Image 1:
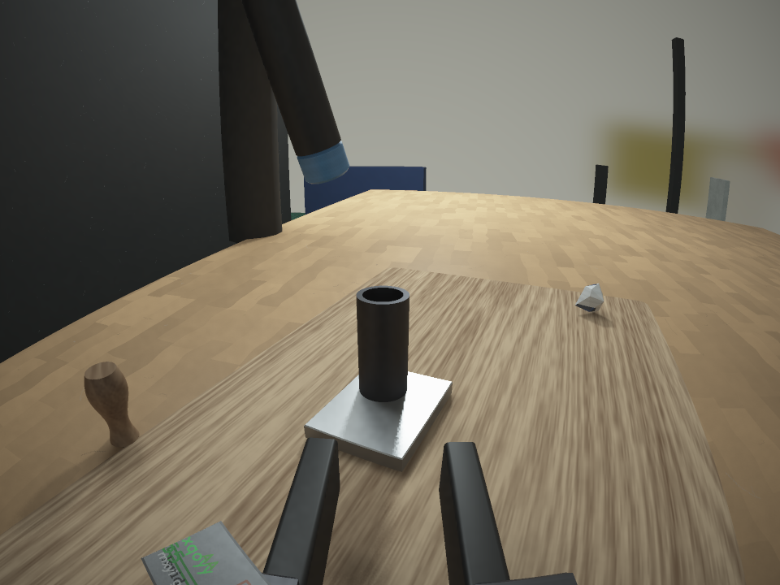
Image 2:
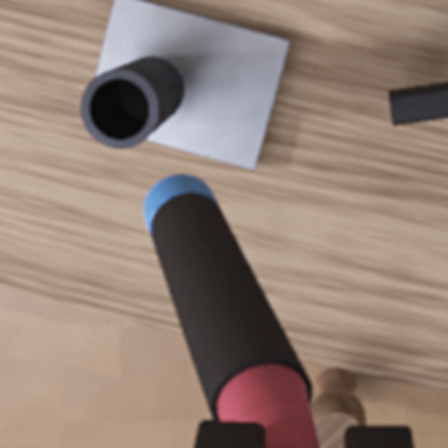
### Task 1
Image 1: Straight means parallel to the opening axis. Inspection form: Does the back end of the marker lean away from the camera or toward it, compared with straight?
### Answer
The back end leans 15° toward the camera.

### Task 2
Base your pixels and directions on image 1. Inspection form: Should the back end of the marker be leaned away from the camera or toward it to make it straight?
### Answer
The back end should be leaned 15° away from the camera.

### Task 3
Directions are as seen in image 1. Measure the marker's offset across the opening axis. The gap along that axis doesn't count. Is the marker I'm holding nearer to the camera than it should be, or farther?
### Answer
It's nearer than it should be.

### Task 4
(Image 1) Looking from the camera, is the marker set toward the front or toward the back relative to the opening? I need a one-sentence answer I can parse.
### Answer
It is set toward the front.

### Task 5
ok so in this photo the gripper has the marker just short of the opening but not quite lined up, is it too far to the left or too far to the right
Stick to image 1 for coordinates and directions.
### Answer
too far to the left

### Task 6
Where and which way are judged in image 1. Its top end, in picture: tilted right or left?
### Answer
left

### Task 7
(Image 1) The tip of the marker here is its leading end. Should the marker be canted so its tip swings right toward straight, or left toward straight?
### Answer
Left
